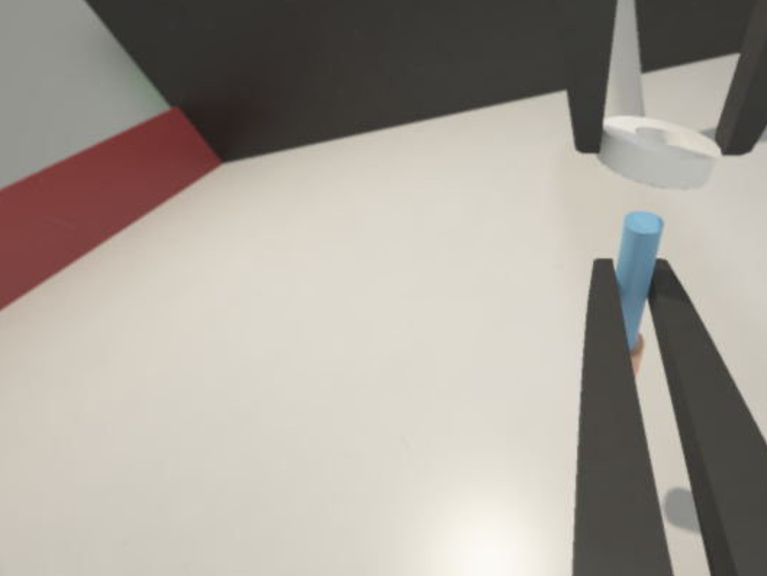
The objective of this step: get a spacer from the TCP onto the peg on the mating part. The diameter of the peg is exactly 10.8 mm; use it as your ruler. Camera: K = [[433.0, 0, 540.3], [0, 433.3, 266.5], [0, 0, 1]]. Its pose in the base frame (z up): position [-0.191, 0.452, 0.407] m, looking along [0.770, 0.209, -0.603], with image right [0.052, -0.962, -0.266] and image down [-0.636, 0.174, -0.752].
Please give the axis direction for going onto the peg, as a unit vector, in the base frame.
[0.03, 0.27, -0.96]
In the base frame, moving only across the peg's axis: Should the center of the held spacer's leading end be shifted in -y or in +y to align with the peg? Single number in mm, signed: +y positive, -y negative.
0
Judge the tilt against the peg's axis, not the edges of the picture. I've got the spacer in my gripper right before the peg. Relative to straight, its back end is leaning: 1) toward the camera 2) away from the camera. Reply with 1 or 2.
2
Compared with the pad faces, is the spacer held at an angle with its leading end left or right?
left
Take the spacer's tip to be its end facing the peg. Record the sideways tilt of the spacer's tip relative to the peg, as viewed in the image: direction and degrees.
Left, 6.6°
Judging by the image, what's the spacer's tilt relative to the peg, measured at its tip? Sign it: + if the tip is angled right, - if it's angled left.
-6.6°
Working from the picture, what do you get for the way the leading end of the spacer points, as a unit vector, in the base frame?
[-0.09, 0.41, -0.91]
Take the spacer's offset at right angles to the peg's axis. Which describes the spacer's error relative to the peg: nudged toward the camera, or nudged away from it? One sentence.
It's nudged away from the camera.
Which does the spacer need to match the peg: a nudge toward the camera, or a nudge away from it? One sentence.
It needs a nudge toward the camera.
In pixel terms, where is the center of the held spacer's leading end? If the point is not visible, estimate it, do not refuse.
(651,164)
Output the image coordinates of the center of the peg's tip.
(643,221)
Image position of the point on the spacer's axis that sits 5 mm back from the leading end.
(657,145)
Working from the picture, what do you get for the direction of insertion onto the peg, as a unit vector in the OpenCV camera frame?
[0.00, 0.75, 0.66]
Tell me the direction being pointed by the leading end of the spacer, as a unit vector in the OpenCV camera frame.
[-0.15, 0.81, 0.57]
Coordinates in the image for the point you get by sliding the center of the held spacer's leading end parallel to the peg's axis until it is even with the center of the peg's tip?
(641,213)
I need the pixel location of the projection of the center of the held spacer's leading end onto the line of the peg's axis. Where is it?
(653,171)
